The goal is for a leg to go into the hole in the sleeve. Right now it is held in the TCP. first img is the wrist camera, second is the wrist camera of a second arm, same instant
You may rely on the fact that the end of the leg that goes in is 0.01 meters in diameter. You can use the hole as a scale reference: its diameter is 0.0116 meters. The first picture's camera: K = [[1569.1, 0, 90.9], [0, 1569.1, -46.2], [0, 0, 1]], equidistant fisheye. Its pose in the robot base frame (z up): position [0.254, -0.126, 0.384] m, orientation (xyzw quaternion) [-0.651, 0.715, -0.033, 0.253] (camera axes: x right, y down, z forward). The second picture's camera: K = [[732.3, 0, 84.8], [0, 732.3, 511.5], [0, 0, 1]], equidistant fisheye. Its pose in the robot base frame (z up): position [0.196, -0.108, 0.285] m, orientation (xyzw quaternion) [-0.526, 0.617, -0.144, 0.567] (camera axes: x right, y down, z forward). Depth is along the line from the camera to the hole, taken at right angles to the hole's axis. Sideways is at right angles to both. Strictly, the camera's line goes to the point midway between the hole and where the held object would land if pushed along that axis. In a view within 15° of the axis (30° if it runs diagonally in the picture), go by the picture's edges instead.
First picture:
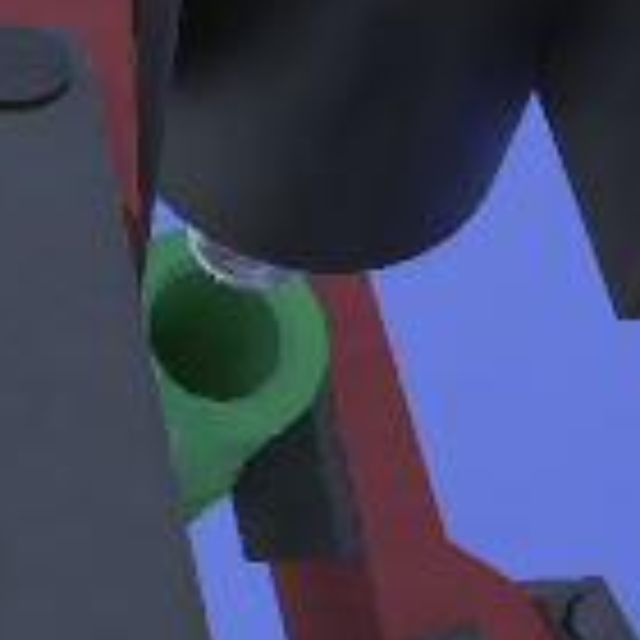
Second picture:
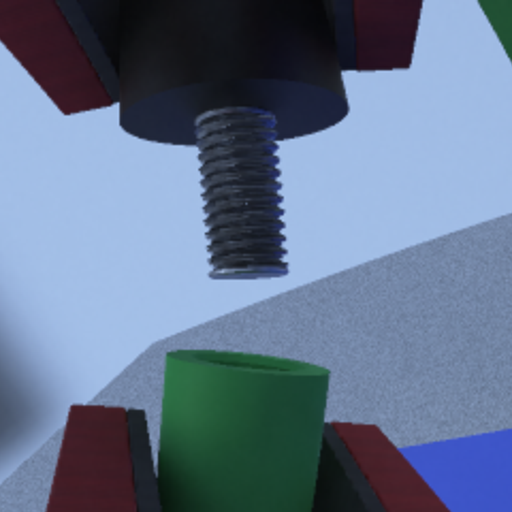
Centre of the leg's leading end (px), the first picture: (248, 236)
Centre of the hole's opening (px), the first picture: (219, 330)
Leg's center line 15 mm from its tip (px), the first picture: (292, 129)
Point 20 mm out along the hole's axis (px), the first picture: (316, 226)
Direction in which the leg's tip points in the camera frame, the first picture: [-0.12, 0.63, 0.76]
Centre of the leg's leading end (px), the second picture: (248, 276)
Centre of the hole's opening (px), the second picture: (248, 361)
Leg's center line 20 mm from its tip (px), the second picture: (234, 115)
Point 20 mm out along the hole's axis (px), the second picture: (261, 187)
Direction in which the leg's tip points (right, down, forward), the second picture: [0.07, 0.97, 0.22]
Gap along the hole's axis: 9.7 mm
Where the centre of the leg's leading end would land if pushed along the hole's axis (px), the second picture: (242, 356)
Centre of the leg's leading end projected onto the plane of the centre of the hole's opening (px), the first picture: (206, 285)
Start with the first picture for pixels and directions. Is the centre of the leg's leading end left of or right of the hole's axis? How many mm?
3.2 mm left
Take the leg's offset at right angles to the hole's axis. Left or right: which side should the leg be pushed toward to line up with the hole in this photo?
right
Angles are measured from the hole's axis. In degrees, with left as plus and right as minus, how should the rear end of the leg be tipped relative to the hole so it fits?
-9.2°
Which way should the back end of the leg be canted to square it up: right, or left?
It should be canted right.
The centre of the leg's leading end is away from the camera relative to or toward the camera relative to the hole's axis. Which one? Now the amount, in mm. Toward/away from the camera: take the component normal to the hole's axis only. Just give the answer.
2.3 mm away
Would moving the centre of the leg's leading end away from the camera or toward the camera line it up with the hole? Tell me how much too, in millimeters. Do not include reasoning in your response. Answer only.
2.3 mm toward
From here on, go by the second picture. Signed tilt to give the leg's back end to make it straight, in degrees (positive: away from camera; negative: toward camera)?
-4.4°
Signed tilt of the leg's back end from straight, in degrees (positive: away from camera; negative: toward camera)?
+4.4°
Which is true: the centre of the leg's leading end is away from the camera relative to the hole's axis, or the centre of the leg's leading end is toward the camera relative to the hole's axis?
Away
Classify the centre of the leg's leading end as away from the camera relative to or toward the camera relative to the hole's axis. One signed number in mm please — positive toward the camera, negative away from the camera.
-3.9
